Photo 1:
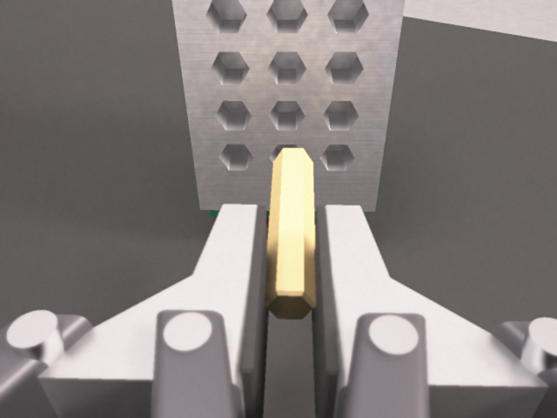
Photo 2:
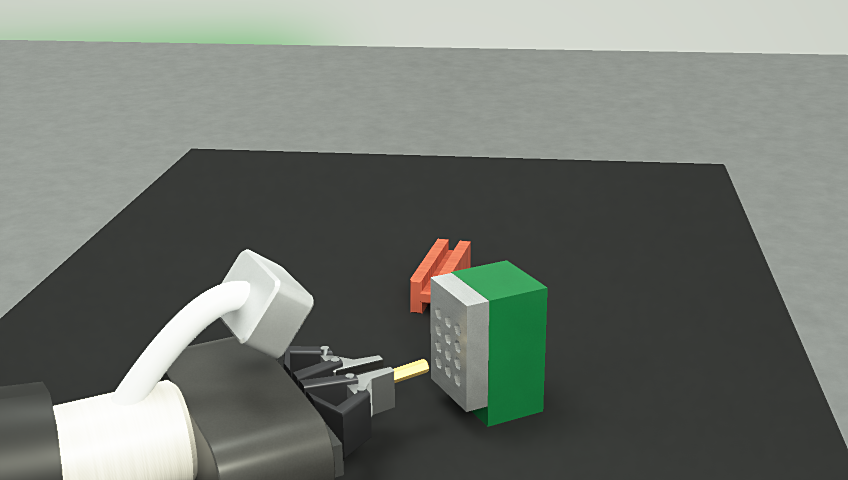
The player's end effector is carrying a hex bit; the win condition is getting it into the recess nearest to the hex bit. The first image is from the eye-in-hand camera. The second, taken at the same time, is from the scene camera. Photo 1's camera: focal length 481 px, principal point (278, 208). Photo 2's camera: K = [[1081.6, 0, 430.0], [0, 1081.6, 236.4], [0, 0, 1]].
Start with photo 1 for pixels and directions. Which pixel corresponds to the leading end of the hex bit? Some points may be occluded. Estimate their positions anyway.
(293, 161)
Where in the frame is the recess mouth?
(286, 115)
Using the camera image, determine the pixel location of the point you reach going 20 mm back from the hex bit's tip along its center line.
(291, 237)
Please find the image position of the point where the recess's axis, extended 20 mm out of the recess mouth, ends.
(285, 167)
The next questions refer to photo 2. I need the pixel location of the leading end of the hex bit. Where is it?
(426, 365)
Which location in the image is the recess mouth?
(448, 354)
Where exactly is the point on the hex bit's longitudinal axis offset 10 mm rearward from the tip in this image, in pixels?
(409, 370)
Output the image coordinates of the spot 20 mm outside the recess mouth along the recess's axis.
(414, 362)
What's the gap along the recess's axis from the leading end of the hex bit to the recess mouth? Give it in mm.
13.8 mm
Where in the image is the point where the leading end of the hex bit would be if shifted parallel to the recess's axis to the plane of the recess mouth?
(449, 359)
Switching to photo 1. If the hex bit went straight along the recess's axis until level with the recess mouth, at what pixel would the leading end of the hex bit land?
(293, 126)
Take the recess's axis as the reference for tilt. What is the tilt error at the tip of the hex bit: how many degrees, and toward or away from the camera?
5.4° toward the camera
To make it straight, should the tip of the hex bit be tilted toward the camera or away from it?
The tip should be tilted 5.4° away from the camera.
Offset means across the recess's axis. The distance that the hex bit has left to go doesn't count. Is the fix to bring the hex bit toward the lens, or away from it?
Toward the lens, 2.5 mm.
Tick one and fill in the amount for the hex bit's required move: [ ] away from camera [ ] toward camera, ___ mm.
Toward camera, 2.5 mm
